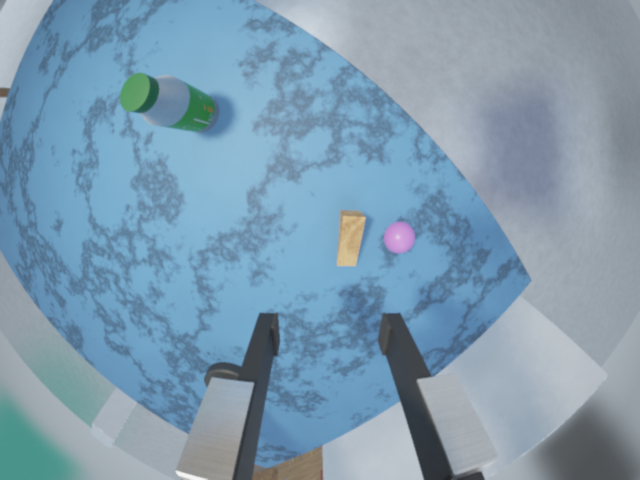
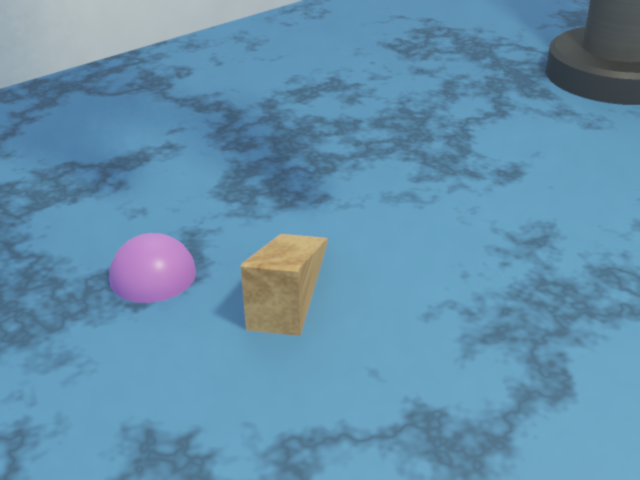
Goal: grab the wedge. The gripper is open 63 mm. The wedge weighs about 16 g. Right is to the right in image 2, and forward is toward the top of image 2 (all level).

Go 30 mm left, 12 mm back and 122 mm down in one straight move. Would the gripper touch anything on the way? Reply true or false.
false
